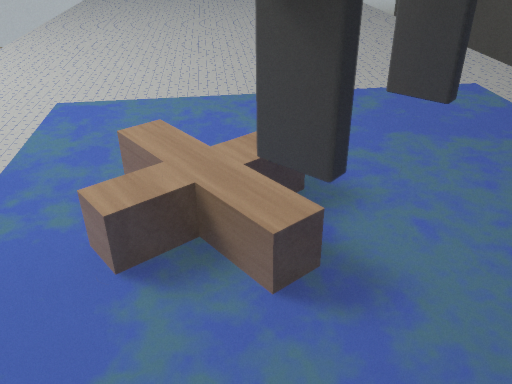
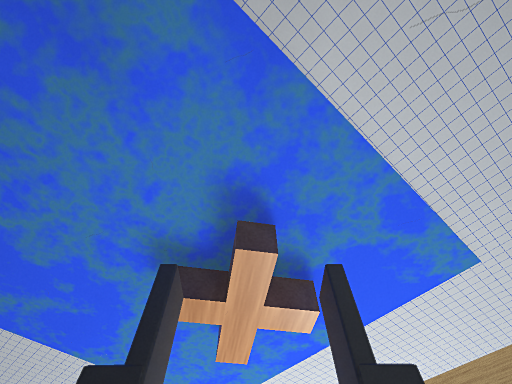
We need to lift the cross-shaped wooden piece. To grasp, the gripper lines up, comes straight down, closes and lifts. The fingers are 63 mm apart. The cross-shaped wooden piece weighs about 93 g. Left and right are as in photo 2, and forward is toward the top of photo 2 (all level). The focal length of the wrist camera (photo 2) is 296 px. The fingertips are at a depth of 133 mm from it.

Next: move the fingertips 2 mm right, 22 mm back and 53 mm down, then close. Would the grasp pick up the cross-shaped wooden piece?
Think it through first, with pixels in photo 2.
Open fingertips: [205, 240] and [303, 240]
Their height above the table: 18 mm
Way in: clear.
The fingers overlap it by 11 mm from their tips.
Width at the pads: 27 mm
Once gripped, the pads press on it about 5° from head-on.
Weight: about 93 g
Center of mass: [242, 299], 59 mm horizontally from the middle of where it's gripped
The pads can hold that.
Answer: Yes.
